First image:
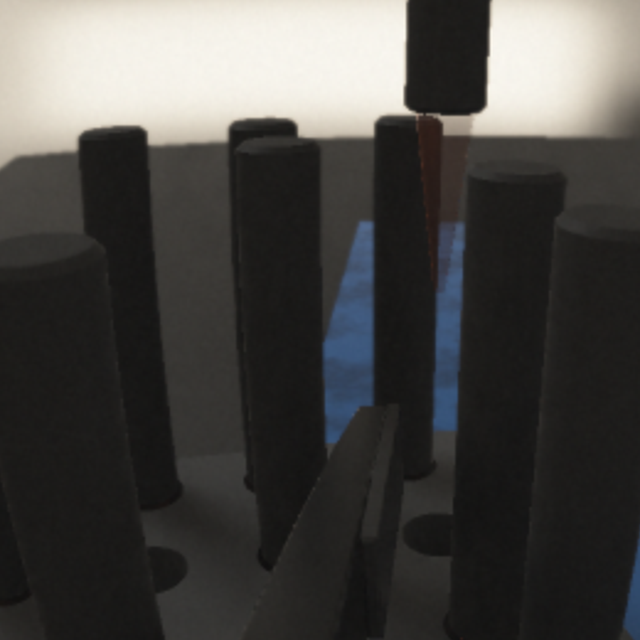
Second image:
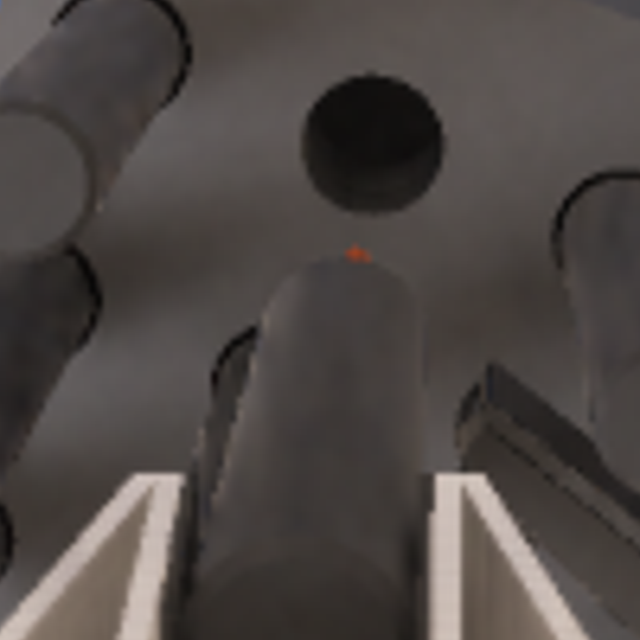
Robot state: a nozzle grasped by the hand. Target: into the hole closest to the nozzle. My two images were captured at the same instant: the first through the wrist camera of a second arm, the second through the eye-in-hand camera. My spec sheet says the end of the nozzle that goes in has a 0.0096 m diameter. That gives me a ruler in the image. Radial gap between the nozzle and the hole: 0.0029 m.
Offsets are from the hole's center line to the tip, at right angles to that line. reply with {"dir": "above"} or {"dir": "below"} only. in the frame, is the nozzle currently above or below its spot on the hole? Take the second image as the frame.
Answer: {"dir": "below"}
